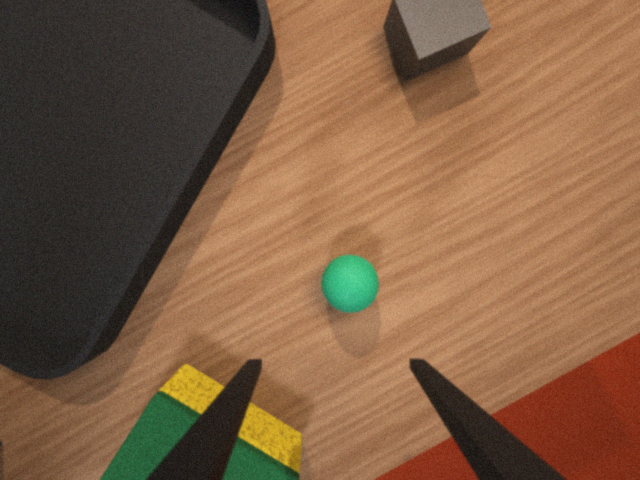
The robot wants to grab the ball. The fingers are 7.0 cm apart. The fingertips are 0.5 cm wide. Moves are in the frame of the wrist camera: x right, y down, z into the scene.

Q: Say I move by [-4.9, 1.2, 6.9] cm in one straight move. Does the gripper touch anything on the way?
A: No.

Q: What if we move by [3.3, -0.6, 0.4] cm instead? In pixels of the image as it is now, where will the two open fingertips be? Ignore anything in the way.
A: [330, 347] and [473, 346]

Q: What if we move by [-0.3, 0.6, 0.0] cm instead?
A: [255, 375] and [403, 374]
